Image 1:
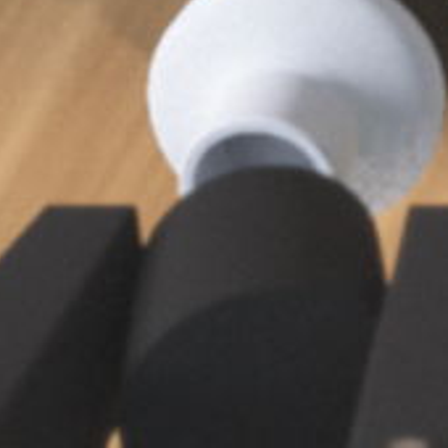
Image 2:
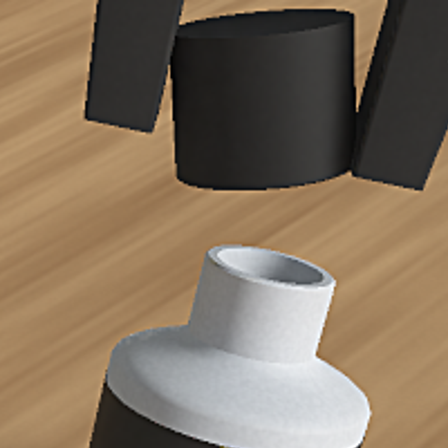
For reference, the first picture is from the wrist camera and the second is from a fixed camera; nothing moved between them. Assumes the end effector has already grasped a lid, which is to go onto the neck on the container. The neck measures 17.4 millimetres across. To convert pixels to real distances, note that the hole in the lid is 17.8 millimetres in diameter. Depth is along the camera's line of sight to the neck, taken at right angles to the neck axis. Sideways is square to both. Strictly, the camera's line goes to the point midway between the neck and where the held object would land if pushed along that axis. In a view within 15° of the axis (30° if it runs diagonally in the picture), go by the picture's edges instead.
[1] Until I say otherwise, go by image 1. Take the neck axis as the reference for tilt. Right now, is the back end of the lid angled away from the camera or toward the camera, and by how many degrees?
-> Toward the camera, 7 degrees

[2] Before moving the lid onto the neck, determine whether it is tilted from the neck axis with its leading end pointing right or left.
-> left

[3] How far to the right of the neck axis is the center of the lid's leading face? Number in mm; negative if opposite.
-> +4
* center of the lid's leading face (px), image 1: (263, 265)
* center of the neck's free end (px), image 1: (258, 188)
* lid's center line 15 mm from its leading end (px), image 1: (265, 376)
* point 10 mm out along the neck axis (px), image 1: (229, 249)
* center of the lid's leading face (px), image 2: (265, 170)
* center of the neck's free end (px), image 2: (270, 265)
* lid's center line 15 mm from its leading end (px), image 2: (261, 50)
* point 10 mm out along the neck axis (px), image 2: (290, 191)
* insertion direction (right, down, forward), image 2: [-0.17, 0.89, 0.43]
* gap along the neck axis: 12 mm
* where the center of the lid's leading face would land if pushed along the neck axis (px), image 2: (242, 258)
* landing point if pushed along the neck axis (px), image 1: (293, 192)
